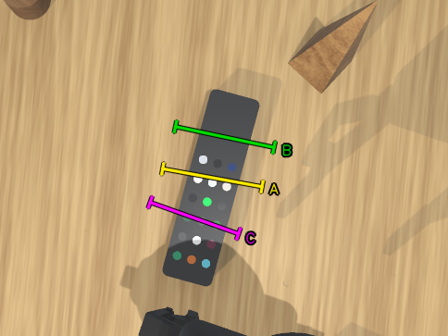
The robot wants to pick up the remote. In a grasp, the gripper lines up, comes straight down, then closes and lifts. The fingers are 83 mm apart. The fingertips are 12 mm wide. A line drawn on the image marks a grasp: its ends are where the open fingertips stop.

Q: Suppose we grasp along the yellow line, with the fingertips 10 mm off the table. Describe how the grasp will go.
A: It's held firmly, and lifts cleanly.
